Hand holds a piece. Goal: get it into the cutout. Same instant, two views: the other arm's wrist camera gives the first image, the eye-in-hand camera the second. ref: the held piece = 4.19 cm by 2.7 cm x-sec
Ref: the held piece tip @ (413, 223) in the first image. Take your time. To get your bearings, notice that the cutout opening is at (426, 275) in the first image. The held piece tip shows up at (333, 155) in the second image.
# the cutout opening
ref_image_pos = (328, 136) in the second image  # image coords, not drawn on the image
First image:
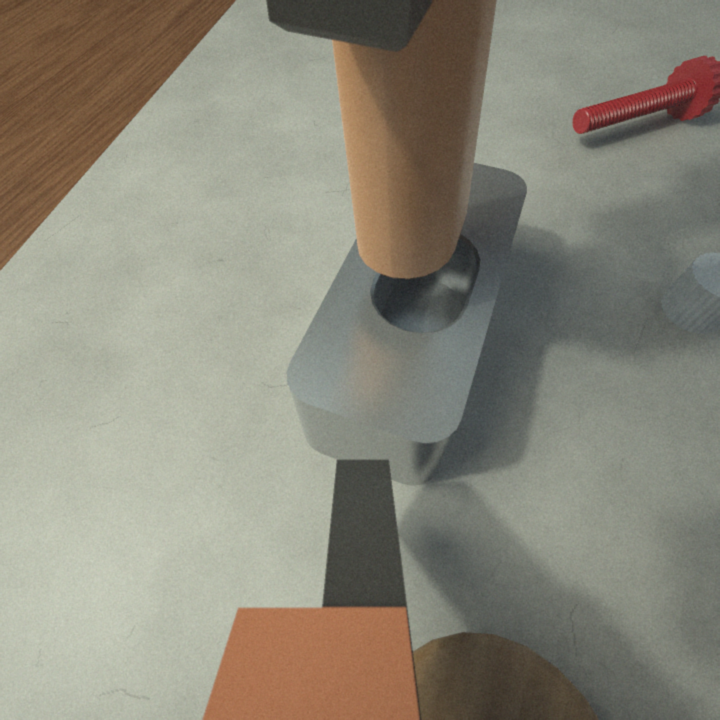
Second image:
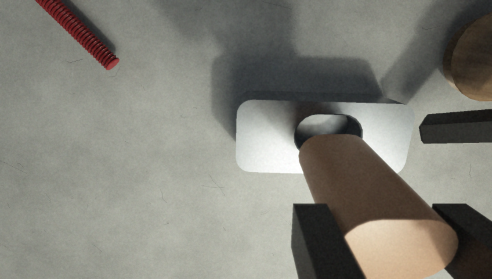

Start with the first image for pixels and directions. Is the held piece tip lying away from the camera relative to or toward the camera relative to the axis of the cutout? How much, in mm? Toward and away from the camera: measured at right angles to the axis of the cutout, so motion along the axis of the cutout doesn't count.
2.5 mm away

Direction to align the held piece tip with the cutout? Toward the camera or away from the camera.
Toward

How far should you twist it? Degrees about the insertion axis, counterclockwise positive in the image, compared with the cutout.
-2
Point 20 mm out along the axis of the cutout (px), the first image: (434, 226)
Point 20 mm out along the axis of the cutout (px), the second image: (337, 146)
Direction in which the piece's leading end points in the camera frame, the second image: [-0.01, -0.38, 0.92]
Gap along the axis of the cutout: 18.0 mm
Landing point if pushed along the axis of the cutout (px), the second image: (325, 145)
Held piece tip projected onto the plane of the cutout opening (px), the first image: (408, 267)

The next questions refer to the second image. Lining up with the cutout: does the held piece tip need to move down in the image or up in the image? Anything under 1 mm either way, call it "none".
Up
